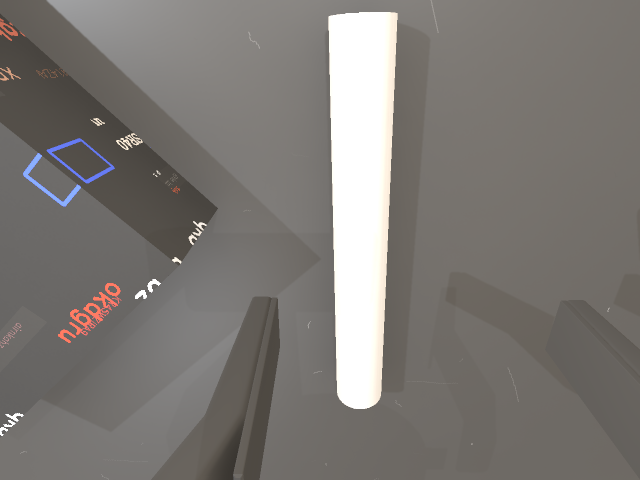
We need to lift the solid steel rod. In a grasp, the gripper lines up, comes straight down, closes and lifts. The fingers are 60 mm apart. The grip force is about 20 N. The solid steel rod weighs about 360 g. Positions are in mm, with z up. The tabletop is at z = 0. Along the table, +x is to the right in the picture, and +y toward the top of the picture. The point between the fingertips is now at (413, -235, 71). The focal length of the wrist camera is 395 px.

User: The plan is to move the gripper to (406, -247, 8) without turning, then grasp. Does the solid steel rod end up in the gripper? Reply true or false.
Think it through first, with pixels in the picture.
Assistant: Open fingertips: (280, 243) and (439, 245)
Their height above the table: 8 mm
Way in: clear.
The fingers overlap it by 12 mm from their tips.
Width at the pads: 20 mm
Once gripped, the pads press on it head-on.
Weight: about 360 g
Center of mass: (360, 244), 1 mm horizontally from the middle of where it's gripped
The pads can hold that.
Answer: true

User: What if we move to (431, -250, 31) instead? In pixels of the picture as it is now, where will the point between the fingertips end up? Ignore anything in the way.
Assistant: (437, 284)

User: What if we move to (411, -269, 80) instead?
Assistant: (395, 462)
